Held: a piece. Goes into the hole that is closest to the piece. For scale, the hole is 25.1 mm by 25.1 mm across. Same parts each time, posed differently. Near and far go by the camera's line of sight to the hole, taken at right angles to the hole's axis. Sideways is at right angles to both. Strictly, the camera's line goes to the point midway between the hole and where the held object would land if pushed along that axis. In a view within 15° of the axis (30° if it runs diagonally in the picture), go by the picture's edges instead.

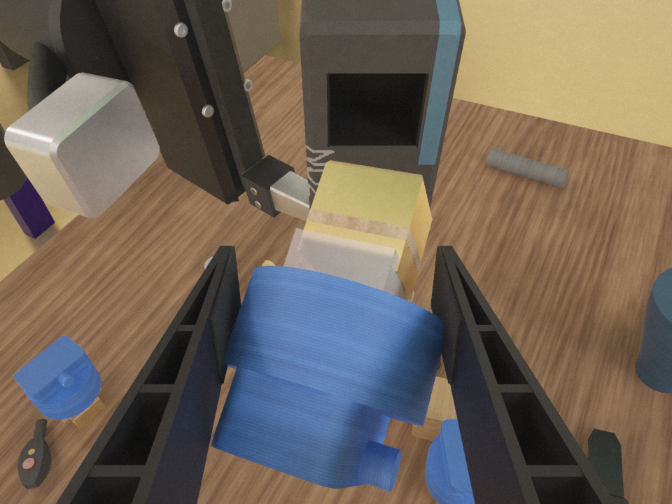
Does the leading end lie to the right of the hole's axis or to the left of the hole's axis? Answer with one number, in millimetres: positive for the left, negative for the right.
-0.8
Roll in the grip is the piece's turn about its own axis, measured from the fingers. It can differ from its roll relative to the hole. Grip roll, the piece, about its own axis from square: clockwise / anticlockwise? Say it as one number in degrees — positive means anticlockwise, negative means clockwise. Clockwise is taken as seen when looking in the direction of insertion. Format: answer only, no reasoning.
15
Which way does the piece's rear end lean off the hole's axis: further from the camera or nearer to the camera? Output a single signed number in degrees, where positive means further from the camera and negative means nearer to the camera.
18
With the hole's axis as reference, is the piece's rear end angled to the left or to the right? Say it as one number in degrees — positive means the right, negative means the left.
-19
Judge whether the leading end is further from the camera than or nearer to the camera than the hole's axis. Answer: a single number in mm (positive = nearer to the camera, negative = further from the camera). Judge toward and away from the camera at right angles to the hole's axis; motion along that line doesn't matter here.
6.0
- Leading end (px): (382, 188)

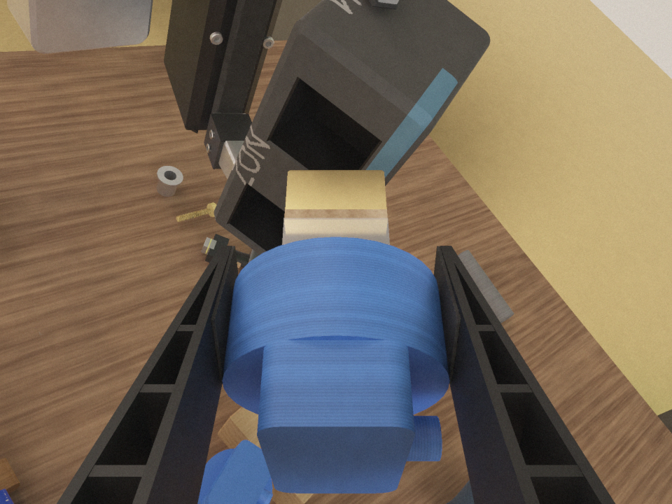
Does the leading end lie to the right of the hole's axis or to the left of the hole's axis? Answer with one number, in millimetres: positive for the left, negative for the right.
-12.4
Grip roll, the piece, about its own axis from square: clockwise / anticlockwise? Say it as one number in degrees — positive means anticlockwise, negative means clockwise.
0
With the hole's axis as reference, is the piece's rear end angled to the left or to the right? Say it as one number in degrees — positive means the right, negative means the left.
27
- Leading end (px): (335, 199)

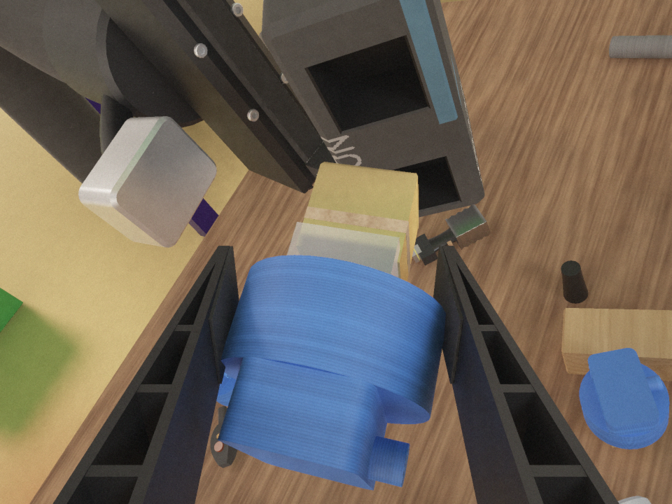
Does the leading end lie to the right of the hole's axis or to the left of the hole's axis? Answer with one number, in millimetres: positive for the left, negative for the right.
1.5
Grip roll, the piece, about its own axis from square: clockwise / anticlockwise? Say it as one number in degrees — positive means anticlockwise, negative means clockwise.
8
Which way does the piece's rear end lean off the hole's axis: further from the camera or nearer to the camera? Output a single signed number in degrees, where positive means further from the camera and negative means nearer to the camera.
5
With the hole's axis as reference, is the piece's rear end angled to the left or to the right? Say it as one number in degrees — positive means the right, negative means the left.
-16
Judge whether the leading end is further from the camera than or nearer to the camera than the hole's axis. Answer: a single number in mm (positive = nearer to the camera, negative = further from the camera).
-2.6
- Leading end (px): (373, 192)
